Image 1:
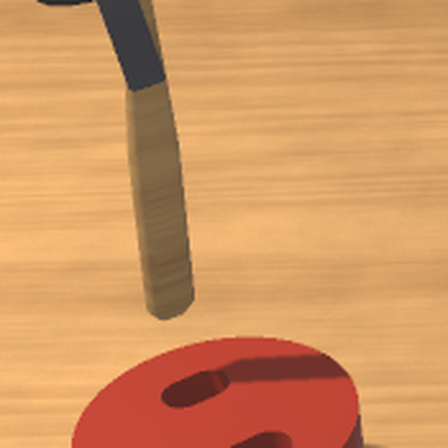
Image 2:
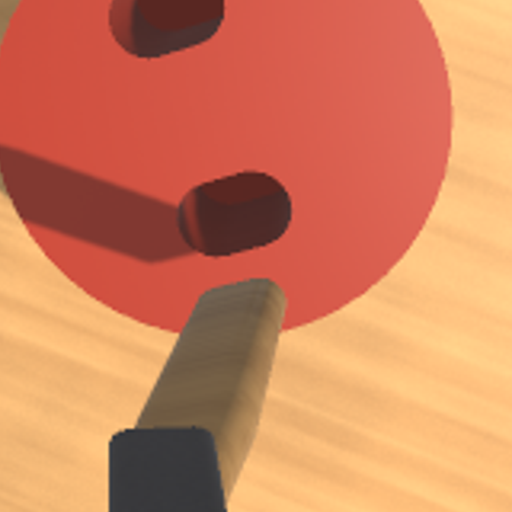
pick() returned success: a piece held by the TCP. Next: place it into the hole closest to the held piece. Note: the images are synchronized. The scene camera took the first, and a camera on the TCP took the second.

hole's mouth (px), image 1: x=195, y=388
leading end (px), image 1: x=171, y=313
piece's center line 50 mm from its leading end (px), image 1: x=156, y=172
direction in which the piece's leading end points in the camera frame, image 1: [-0.01, 0.89, 0.46]
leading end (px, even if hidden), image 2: x=242, y=300
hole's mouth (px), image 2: x=233, y=214
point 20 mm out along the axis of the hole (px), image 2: x=225, y=248
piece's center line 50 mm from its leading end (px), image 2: x=204, y=405
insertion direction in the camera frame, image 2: [0.19, -0.19, 0.96]
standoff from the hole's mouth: 23 mm
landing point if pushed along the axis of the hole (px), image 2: x=250, y=255
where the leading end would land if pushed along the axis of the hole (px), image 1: x=182, y=376
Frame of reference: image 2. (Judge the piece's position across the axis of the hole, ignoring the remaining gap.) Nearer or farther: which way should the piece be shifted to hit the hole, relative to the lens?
Nearer
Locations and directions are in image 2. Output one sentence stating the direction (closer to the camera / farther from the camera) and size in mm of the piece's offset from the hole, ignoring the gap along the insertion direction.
The piece is 7 mm farther from the camera.
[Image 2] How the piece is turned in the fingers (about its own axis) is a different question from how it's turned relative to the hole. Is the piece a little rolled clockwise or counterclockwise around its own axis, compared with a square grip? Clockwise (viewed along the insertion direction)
counterclockwise
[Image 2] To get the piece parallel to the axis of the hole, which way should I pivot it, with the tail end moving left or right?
right
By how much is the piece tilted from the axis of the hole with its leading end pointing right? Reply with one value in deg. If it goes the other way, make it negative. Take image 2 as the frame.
3
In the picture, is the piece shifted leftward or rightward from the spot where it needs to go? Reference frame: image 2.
It's shifted rightward.
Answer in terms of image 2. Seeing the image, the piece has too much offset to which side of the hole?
The right
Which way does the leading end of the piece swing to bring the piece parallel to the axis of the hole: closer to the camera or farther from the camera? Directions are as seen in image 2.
closer
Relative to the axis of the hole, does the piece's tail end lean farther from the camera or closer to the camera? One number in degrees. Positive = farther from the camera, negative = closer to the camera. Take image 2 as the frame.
-5
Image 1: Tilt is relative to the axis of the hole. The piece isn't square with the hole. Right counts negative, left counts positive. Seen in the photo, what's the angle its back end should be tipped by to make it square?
2°
